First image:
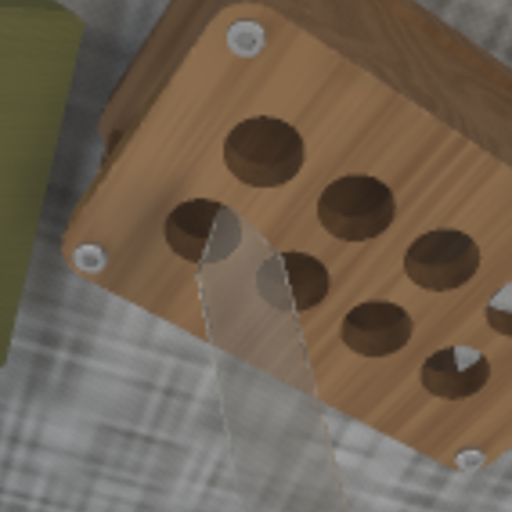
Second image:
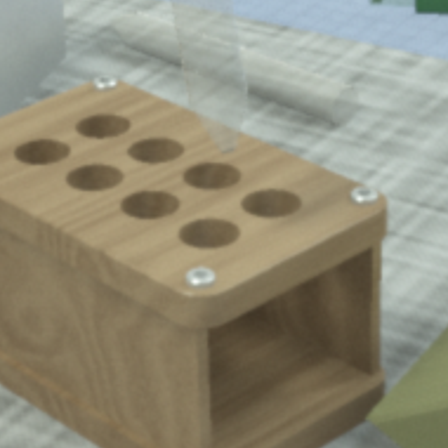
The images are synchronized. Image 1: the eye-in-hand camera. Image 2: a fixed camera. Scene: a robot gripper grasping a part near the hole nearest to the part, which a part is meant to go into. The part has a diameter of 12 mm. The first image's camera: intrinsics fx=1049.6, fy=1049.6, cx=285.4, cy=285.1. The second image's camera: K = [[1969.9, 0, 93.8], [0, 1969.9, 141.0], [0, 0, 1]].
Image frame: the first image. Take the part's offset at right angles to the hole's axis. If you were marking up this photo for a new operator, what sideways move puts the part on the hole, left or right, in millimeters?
Right, 5 mm
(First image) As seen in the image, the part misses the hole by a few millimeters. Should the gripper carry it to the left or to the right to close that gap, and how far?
To the right, 5 mm
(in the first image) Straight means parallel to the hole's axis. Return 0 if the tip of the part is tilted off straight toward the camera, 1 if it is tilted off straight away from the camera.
0
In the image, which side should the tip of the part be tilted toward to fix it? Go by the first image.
Right
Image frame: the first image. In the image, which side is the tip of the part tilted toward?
Left
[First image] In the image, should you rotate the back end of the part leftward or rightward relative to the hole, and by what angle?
Leftward, 12.6°
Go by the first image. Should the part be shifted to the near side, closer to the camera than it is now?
No
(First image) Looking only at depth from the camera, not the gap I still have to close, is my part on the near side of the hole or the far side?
It's on the near side.
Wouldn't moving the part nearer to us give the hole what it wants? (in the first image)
No
